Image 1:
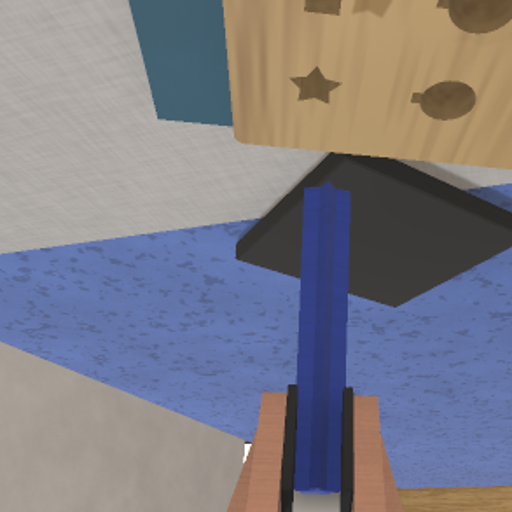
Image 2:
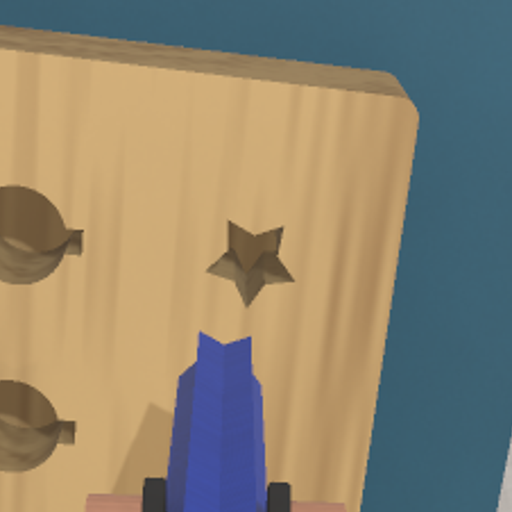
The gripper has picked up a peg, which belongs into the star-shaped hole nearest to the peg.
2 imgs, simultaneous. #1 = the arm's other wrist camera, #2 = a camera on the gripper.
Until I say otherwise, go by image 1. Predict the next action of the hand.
Shift the peg 3 mm to the left and 5 mm further from the camera. Then slide it straight in.
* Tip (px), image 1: (327, 192)
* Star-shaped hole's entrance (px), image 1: (315, 87)
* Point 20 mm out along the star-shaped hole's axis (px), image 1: (311, 169)
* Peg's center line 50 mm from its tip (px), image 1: (318, 435)
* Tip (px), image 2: (221, 367)
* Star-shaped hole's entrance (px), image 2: (251, 261)
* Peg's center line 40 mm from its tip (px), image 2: (217, 504)
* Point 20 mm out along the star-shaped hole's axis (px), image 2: (252, 305)
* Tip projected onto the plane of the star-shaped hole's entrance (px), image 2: (223, 297)
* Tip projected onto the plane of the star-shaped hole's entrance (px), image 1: (331, 71)

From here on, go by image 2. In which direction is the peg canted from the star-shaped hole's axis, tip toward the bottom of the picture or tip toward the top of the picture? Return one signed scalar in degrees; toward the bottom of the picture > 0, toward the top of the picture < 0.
1
